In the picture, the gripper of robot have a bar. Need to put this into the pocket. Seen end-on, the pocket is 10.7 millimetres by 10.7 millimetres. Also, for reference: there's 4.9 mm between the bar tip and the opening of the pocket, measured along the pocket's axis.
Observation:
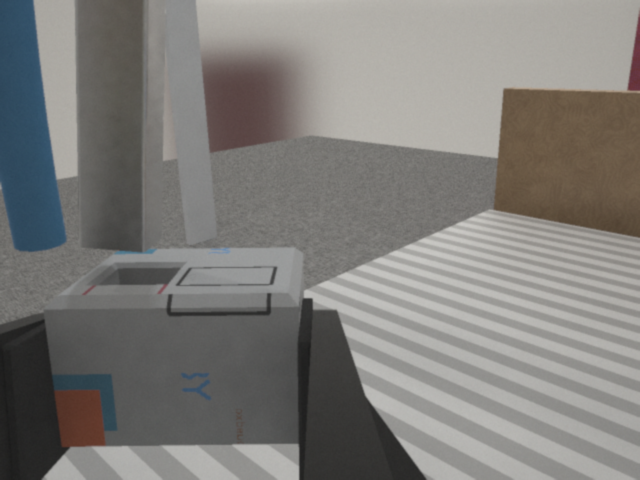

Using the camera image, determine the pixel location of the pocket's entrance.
(139, 272)
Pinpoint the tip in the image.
(122, 242)
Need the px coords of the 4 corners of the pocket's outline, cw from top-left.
(92, 283), (117, 263), (181, 263), (164, 282)
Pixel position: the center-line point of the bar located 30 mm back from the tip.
(122, 43)
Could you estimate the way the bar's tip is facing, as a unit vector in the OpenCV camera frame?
[-0.09, 0.97, 0.23]
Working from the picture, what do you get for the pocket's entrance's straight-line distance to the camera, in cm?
9.3 cm
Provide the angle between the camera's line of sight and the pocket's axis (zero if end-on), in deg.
74 degrees
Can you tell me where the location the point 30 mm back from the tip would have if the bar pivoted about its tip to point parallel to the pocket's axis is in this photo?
(103, 42)
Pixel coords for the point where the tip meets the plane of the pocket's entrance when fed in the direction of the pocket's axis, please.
(125, 271)
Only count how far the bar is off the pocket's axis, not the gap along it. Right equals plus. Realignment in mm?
2.2 mm
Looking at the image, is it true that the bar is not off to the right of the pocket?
Yes
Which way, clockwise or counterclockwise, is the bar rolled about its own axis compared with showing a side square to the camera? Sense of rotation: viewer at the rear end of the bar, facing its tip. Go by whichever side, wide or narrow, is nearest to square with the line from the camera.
clockwise
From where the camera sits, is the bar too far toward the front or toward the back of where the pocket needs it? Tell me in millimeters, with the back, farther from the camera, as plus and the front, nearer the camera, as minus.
+1.6 mm
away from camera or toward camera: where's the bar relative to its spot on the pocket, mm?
away from camera, 1.6 mm
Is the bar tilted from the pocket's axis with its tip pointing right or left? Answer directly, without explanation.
left
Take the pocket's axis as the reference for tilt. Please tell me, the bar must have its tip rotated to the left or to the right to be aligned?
To the right.
